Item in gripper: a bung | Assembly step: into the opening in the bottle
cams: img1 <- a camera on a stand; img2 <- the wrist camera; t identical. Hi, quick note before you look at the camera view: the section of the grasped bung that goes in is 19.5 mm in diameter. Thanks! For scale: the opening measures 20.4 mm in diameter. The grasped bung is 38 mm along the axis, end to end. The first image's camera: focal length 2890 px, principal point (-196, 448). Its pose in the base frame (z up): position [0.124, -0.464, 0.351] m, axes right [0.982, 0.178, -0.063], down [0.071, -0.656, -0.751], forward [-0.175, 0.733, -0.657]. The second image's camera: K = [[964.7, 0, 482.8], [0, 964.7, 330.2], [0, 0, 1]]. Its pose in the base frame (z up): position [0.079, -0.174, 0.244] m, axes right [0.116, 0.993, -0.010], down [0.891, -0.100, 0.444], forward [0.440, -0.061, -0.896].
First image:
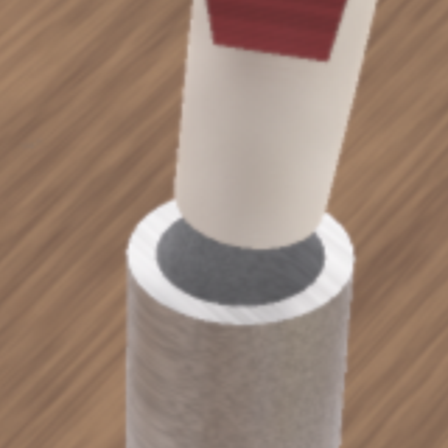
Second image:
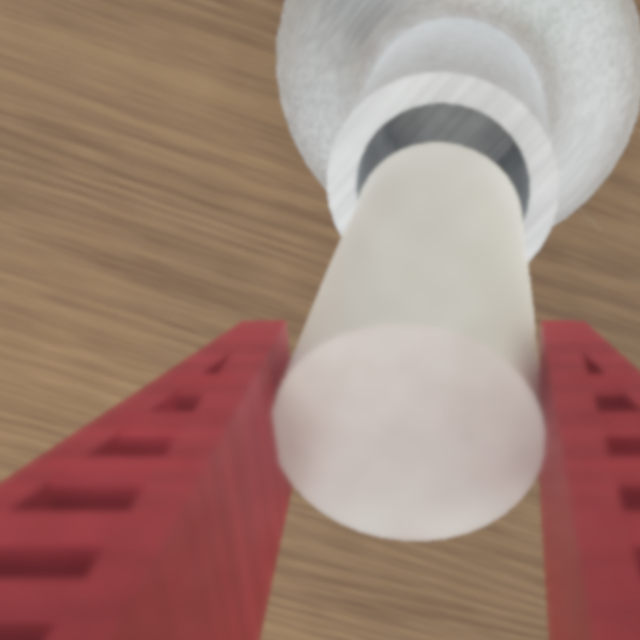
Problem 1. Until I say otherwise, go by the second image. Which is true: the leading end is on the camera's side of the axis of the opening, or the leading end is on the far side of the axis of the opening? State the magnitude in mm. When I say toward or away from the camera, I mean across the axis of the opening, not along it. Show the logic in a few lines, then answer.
The second image: leading end at (439, 220), opening at (443, 190)
The first image: leading end at (249, 200), opening at (240, 254)
Let g be the gap along the axis, d the offset away from the second image's camera, and s the offset to the right in the second image
s ≈ 0.1 mm
In the second image it looks 3.3 mm out along the axis: 0.31 g + 0.95 d = 3.3
In the first image it looks 6.3 mm out along the axis: 0.79 g - 0.19 d + 0.58 s = 6.3
Solving: g = 8.1 mm, d = 0.8 mm
So: far side, 0.8 mm
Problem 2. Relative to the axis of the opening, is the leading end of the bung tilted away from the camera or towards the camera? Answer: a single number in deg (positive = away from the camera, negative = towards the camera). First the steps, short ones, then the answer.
If it were straight, the bung would be seen about 20° from end-on
It's seen about 26° from end-on
Its back end leans 26 - 20 = 6° away from the camera, so its leading end points towards the camera
So: -6
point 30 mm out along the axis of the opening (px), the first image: (249, 44)
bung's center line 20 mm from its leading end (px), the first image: (273, 63)
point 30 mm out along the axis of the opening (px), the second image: (426, 296)
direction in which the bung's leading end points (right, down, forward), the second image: [0.02, -0.53, 0.85]
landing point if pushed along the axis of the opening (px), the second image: (443, 196)
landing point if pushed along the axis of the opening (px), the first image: (247, 255)
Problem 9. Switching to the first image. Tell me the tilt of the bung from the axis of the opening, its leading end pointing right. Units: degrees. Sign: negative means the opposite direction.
-5
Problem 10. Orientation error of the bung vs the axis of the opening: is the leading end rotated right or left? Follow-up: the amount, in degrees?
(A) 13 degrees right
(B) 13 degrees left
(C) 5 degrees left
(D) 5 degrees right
C
